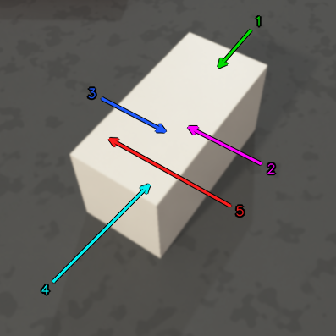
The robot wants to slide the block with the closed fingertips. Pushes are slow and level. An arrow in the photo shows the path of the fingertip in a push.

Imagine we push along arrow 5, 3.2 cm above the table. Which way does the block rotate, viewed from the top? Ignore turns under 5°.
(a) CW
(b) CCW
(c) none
a

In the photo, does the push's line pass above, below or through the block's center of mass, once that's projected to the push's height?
Below it

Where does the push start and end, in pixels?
From (229, 205) to (110, 139)
